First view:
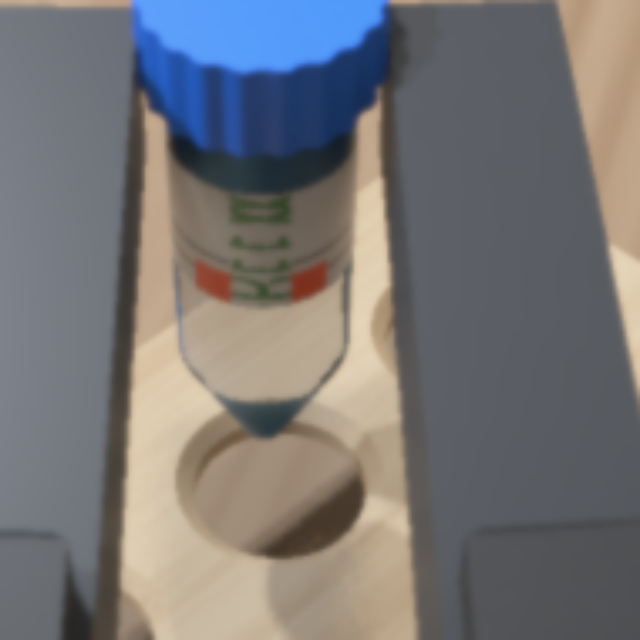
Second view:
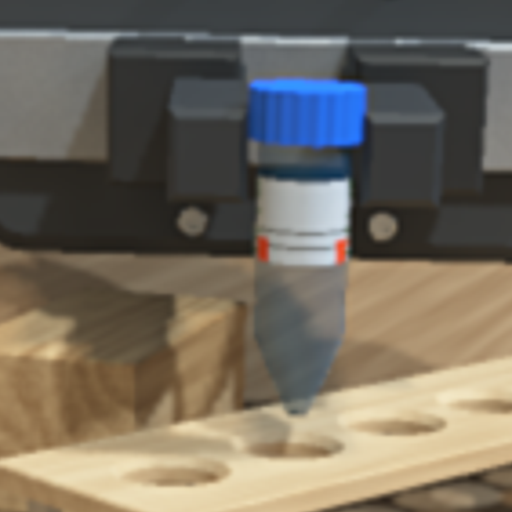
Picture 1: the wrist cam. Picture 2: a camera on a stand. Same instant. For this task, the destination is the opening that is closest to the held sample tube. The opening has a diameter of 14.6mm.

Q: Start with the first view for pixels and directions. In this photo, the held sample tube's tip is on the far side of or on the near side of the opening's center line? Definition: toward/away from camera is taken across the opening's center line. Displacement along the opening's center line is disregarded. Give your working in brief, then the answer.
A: The first view: leading end at (264, 424), opening at (280, 478)
The second view: leading end at (296, 413), opening at (286, 444)
Let g be the gap along the axis, d the offset away from the first view's camera, and s the offset to the right in the first view
s ≈ -1.3 mm
In the first view it looks 4.6 mm out along the axis: 0.56 g + 0.83 d + 0.01 s = 4.6
In the second view it looks 4.7 mm out along the axis: 0.97 g - 0.25 d - 0.01 s = 4.7
Solving: g = 5.3 mm, d = 2.0 mm
So: far side
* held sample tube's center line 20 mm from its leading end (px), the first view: (263, 269)
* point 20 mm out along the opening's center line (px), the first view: (280, 333)
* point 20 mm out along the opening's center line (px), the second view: (290, 314)
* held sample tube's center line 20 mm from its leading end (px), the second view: (300, 280)
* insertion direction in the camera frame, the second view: [-0.03, 0.95, 0.32]
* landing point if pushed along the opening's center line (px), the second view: (295, 448)
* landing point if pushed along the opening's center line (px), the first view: (264, 460)
